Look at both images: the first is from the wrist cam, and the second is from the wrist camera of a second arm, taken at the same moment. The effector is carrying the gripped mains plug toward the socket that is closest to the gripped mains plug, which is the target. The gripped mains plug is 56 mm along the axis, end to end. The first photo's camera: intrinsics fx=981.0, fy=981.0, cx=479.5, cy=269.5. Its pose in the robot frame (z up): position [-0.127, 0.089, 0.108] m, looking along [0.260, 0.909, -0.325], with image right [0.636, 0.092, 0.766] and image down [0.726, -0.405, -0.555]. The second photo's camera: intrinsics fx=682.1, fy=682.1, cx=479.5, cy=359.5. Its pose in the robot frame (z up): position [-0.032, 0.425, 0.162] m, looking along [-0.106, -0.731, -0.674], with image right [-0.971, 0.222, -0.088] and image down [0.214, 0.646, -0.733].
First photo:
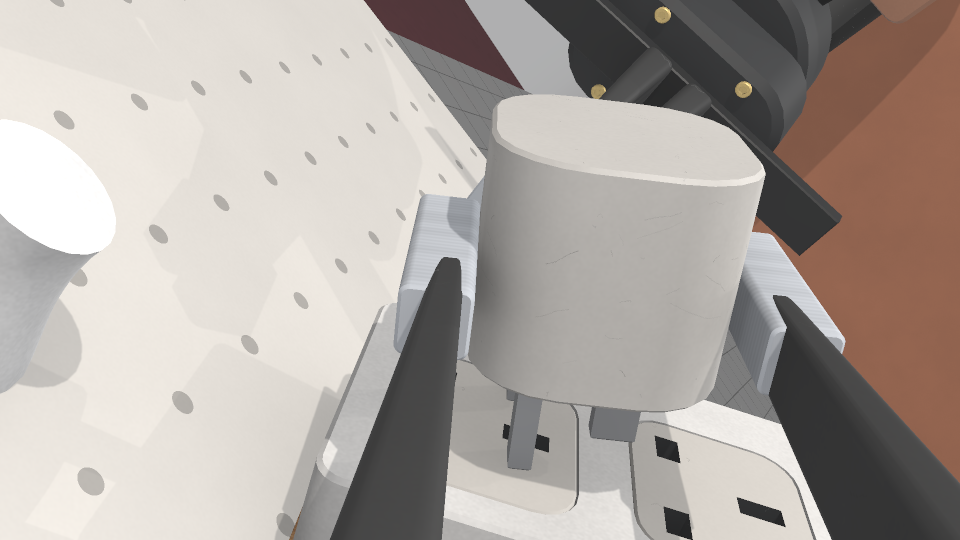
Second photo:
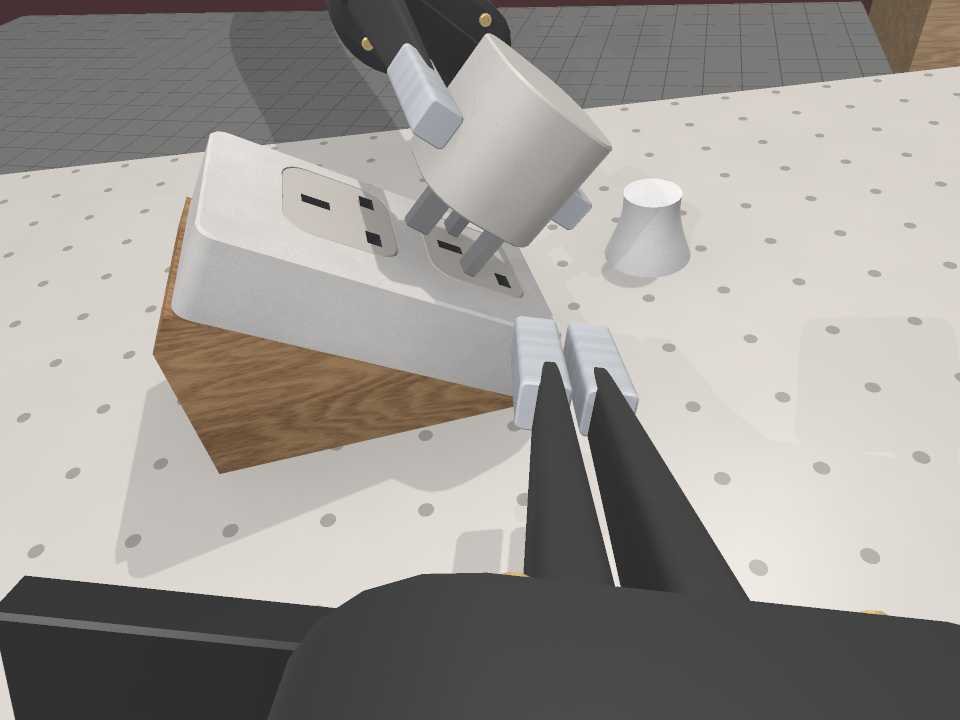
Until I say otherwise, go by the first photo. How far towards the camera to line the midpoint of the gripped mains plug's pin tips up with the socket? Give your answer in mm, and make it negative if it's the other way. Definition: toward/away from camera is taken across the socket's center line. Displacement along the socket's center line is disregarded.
4.7
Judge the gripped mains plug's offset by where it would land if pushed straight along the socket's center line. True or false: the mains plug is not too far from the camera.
False
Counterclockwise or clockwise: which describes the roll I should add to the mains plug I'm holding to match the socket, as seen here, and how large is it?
Clockwise, 3.9°.
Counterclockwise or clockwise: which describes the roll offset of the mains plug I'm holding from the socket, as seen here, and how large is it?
Counterclockwise, 3.9°.
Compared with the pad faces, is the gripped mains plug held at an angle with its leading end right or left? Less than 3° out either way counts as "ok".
ok
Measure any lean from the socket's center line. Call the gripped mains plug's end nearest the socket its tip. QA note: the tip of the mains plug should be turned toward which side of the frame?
Left
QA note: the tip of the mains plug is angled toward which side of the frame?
Right
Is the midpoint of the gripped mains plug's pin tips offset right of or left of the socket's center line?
right
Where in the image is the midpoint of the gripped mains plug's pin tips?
(569, 431)
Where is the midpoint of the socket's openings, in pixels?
(486, 425)
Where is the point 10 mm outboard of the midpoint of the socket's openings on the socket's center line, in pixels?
(503, 379)
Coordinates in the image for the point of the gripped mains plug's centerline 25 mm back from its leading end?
(592, 307)
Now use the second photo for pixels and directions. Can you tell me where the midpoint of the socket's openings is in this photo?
(469, 253)
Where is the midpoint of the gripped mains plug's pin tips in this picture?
(434, 237)
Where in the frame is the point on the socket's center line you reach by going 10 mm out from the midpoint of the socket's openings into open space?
(483, 228)
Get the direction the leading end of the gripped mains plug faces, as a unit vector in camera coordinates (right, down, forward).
[-0.61, 0.66, 0.43]
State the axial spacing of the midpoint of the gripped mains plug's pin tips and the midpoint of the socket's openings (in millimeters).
2.6
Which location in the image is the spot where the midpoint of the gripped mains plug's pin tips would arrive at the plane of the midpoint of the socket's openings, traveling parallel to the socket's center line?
(430, 244)
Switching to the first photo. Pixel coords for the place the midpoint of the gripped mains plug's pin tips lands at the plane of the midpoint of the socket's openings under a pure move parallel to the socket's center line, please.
(564, 442)
